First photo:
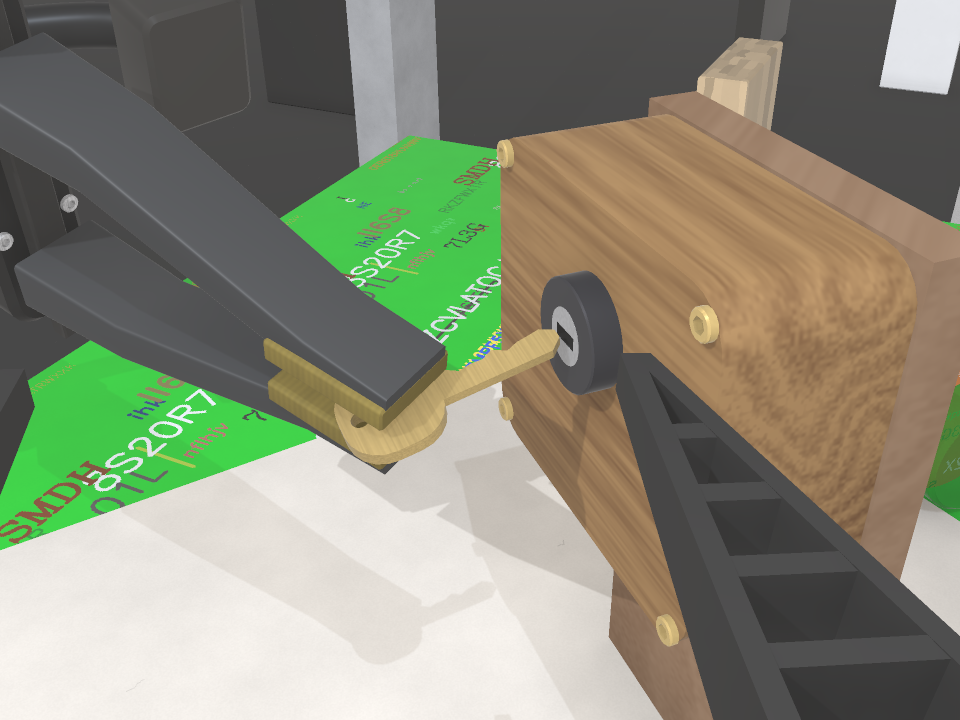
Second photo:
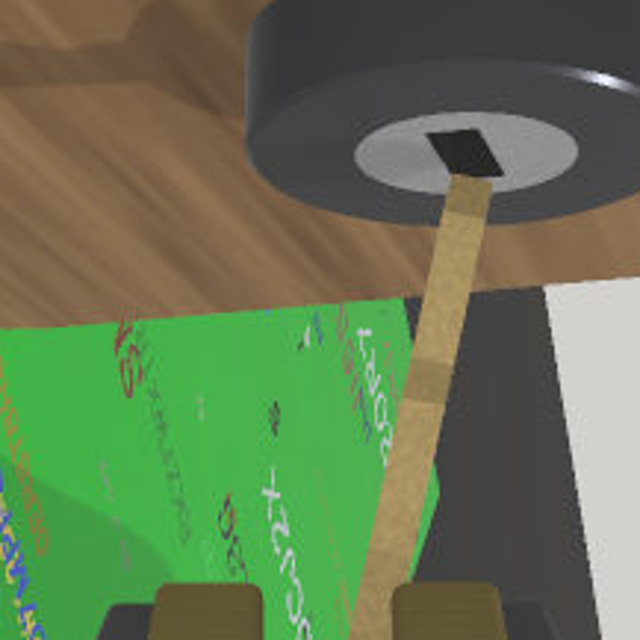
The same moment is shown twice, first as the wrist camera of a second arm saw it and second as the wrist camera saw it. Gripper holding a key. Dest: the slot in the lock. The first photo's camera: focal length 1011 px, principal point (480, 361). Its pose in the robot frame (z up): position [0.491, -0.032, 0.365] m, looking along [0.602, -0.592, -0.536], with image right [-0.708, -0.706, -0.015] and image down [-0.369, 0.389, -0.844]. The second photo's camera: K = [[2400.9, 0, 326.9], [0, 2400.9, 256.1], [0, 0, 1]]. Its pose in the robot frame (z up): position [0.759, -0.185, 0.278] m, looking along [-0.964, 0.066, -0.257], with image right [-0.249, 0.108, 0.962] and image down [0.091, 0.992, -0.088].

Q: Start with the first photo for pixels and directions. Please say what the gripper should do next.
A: Tilt the key's back end 11° toward the top of the picture and 7° toward the viewer, pivoting on its tip. Roll it 16° anticlockwise, as seen from its back end. Then guide it straight in.
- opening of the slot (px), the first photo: (565, 336)
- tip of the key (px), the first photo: (557, 336)
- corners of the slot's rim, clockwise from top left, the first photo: (557, 321), (573, 339), (573, 351), (556, 333)
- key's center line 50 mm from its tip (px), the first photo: (349, 430)
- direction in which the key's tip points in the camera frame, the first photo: [0.90, -0.40, 0.18]
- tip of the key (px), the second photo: (471, 182)
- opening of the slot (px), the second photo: (466, 154)
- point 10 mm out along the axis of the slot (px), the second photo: (469, 311)
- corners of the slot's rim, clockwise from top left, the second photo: (423, 132), (477, 127), (506, 175), (454, 180)
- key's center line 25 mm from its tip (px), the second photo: (383, 585)
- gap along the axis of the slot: 1.9 mm
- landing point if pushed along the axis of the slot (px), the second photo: (471, 154)
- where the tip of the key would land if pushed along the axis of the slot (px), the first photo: (565, 335)
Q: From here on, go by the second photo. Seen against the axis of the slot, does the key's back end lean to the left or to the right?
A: left
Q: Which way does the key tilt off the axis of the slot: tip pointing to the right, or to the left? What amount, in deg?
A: right, 13°
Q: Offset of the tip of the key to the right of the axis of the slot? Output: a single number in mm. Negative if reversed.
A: 0.3
